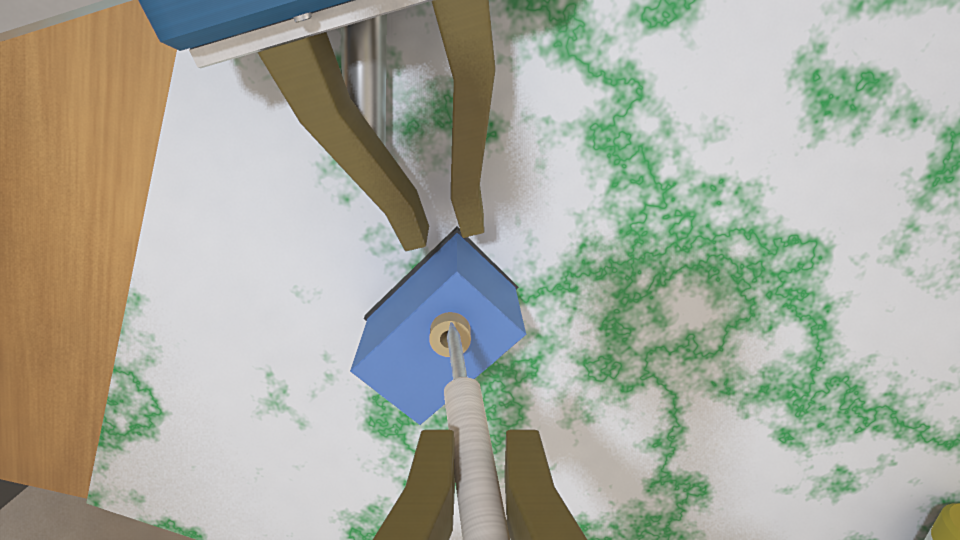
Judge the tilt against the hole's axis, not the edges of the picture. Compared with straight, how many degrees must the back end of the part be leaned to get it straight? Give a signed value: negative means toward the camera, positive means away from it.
-16°
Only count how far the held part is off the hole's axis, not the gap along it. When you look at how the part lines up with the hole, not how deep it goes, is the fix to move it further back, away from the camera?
Yes
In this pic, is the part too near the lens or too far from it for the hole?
Too near
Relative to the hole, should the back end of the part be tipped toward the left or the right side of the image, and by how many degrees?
Toward the left side, 8 degrees
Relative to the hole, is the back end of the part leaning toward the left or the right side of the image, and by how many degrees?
Toward the right side, 8 degrees
